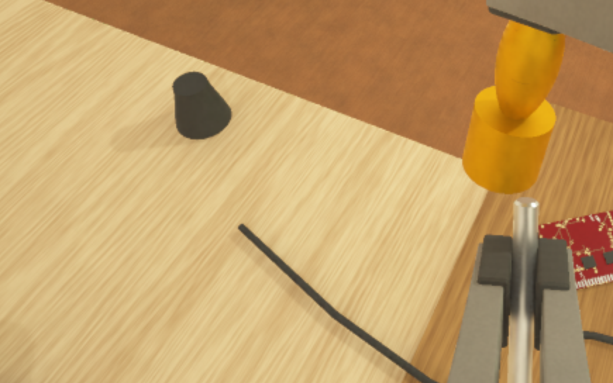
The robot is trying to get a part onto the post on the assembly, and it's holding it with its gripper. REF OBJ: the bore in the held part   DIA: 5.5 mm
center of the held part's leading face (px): (500, 166)
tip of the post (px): (526, 200)
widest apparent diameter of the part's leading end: 78 px
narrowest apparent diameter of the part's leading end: 52 px
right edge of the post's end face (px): (536, 200)
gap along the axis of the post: 9 mm
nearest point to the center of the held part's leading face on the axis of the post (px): (528, 157)
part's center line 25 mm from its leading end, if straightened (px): (504, 35)
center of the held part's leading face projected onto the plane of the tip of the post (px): (498, 211)

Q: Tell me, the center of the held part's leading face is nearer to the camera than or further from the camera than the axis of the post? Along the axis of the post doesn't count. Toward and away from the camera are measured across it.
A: nearer

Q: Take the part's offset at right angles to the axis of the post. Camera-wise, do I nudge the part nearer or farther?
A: farther

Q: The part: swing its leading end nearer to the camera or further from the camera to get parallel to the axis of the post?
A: nearer

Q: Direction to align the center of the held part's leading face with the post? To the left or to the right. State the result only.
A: right

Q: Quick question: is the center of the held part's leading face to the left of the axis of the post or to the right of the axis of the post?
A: left

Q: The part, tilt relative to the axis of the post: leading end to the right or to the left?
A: left

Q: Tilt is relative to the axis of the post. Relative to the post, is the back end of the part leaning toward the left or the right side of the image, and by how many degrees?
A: Toward the right side, 10.4 degrees
